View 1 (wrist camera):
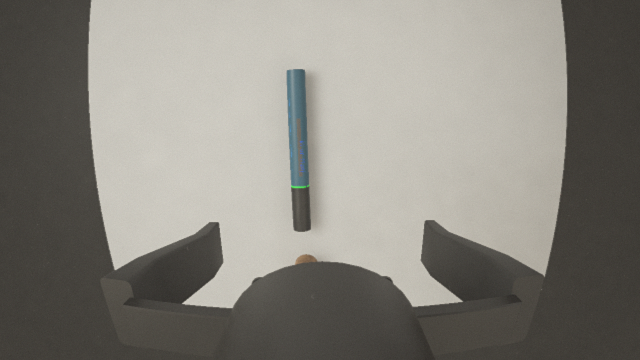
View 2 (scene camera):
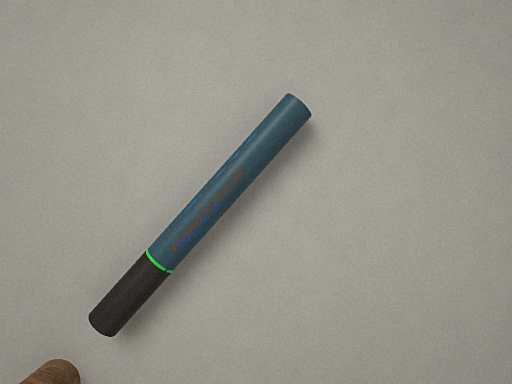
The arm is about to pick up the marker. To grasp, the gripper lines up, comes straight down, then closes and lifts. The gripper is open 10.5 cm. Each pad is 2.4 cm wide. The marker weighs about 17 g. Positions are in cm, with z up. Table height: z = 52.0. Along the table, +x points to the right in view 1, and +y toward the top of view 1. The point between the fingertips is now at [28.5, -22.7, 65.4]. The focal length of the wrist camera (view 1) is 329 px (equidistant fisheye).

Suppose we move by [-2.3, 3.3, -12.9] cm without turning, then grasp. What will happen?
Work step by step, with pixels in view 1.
Open fingertips: [235, 150] and [355, 148]
Their height above the table: 0.5 cm
Way in: clear.
The fingers overlap it by 1.1 cm from their tips.
Width at the pads: 1.5 cm
Once gripped, the pads press on it head-on.
Weight: about 17 g
Center of mass: [298, 152], 0.2 cm horizontally from the middle of where it's gripped
The pads can hold that.
Answer: It's held firmly, and lifts cleanly.
